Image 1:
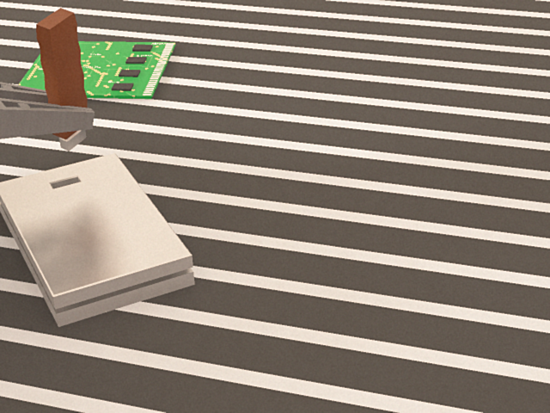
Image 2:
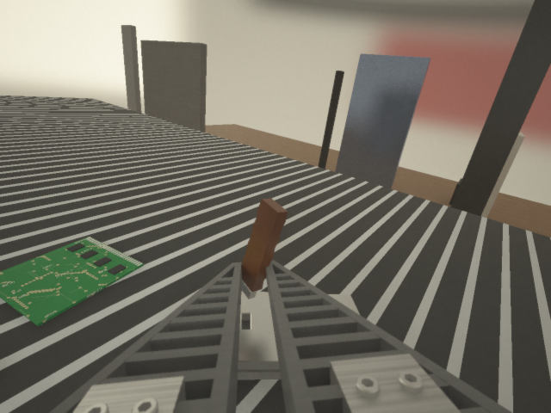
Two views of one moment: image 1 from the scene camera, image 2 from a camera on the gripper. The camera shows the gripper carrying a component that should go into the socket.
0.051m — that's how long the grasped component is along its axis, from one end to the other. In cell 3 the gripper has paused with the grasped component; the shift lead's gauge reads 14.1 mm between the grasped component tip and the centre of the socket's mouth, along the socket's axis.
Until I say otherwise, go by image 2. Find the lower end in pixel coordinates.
(246, 292)

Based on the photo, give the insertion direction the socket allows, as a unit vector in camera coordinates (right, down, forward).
[-0.12, 0.91, 0.40]

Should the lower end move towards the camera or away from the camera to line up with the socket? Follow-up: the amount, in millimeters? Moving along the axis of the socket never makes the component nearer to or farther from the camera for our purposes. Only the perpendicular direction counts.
5.1 mm towards

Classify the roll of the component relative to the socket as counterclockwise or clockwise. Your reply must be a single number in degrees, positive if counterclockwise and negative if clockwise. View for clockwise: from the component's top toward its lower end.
+32

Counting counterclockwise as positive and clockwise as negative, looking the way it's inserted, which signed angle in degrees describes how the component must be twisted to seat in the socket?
-32°

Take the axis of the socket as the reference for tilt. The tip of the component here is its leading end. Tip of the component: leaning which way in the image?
Left

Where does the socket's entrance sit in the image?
(246, 320)

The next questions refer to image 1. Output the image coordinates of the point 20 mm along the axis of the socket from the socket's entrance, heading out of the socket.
(57, 132)

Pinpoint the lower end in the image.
(73, 142)

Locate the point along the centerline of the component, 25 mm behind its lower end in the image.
(65, 84)

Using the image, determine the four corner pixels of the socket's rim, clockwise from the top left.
(50, 182), (77, 175), (81, 181), (53, 188)

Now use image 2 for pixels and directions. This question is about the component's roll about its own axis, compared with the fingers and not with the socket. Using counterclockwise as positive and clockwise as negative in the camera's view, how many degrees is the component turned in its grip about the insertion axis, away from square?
+31°

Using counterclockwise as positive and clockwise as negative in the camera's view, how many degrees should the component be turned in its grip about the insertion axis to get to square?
-31°

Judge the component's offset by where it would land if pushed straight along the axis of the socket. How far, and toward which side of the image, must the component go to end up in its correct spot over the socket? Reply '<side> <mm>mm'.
right 1.3mm

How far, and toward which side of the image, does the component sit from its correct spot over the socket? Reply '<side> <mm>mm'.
left 1.3mm

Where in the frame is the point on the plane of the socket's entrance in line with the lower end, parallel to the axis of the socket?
(244, 313)

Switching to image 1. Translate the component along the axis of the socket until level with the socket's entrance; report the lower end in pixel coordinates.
(79, 177)

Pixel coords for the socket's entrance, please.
(65, 182)
